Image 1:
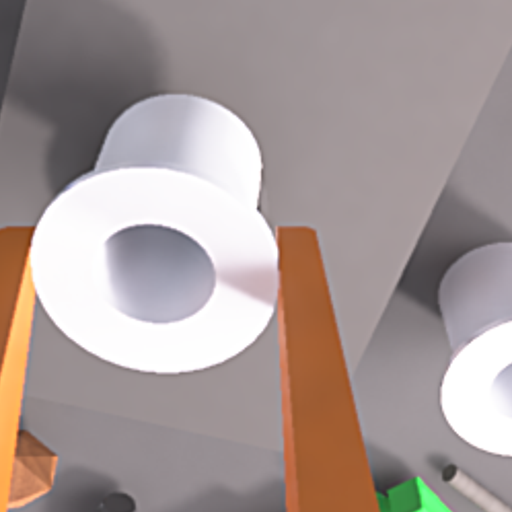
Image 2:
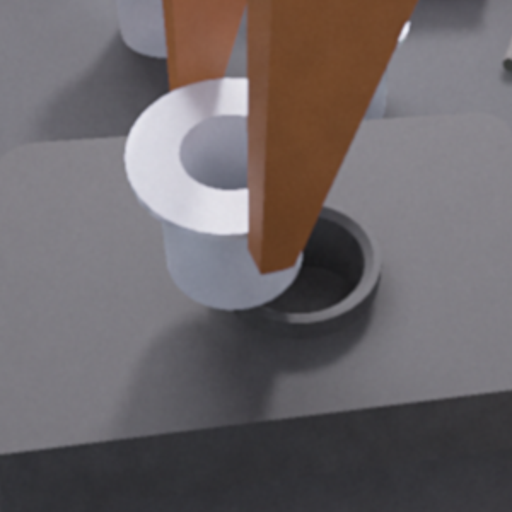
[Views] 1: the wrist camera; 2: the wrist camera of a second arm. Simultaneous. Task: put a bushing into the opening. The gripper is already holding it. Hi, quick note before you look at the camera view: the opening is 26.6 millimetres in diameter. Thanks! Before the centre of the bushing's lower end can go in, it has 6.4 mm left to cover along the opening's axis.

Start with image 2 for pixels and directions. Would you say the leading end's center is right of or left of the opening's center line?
left
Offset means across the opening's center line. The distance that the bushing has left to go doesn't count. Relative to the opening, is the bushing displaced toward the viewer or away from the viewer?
Toward the viewer
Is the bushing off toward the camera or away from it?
toward
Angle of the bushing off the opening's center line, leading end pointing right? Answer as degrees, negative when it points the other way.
-2
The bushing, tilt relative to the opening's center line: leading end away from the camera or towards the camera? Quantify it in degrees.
away, 5 deg
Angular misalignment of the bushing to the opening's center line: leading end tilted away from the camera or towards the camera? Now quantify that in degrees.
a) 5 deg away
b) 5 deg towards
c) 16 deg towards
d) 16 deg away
a
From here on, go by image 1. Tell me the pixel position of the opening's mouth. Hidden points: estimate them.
[175, 211]
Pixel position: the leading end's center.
[181, 164]
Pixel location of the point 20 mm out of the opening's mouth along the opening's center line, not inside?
[171, 279]
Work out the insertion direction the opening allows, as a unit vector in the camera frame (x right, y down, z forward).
[0.00, -0.51, 0.86]
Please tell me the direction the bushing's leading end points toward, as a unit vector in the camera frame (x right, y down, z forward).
[0.09, -0.51, 0.86]
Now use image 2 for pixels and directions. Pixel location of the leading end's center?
[234, 252]
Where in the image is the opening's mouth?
[301, 257]
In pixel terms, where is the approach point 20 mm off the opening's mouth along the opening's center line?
[300, 190]
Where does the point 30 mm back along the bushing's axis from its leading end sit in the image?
[231, 154]
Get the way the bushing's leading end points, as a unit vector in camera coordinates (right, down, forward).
[-0.13, 0.63, 0.76]
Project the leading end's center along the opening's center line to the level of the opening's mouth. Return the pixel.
[236, 272]
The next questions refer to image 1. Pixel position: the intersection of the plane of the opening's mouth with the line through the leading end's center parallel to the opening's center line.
[182, 145]
